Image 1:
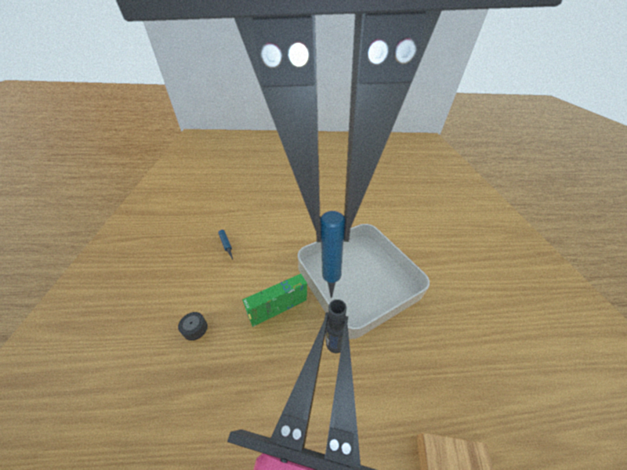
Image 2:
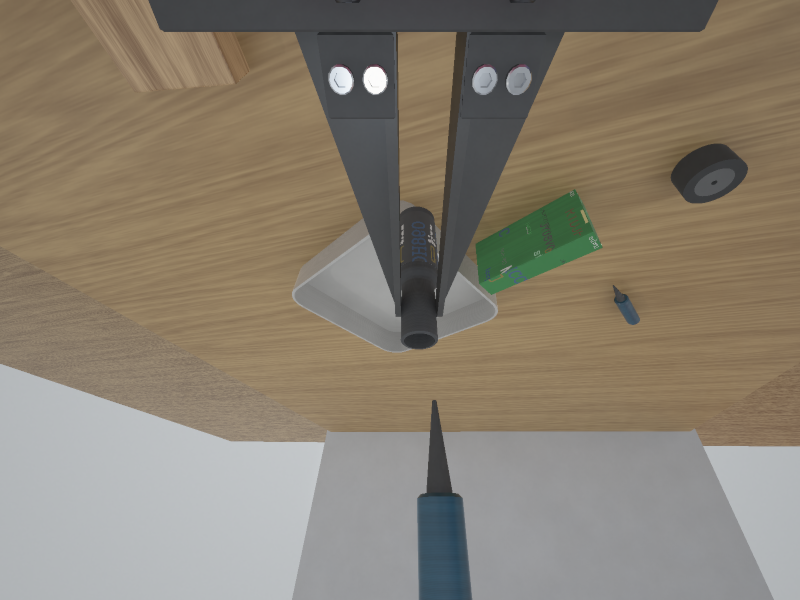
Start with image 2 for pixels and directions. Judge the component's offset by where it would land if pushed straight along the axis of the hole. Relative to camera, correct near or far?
Far

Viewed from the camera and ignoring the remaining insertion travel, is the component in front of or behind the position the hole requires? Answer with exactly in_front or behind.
in_front

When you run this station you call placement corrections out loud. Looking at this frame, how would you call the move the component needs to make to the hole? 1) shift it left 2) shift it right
1
